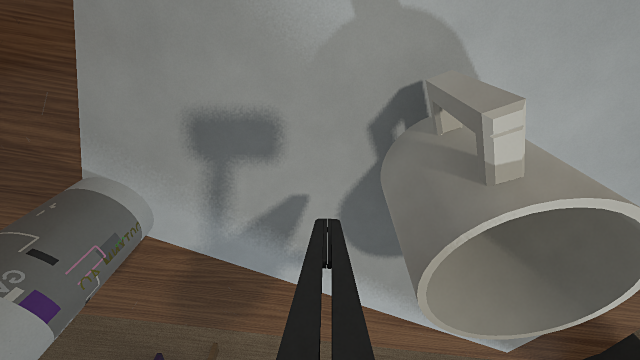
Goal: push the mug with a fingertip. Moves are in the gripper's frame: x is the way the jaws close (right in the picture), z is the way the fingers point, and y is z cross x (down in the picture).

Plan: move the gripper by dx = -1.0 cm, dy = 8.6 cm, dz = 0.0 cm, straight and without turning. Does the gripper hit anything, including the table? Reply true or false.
false

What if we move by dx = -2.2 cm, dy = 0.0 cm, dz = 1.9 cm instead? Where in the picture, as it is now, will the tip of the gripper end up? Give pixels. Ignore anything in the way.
(287, 197)

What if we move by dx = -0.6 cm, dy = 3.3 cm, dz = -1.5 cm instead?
(315, 290)

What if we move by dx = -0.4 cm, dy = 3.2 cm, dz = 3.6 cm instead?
(321, 221)

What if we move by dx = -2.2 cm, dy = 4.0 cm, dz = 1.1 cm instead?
(290, 258)
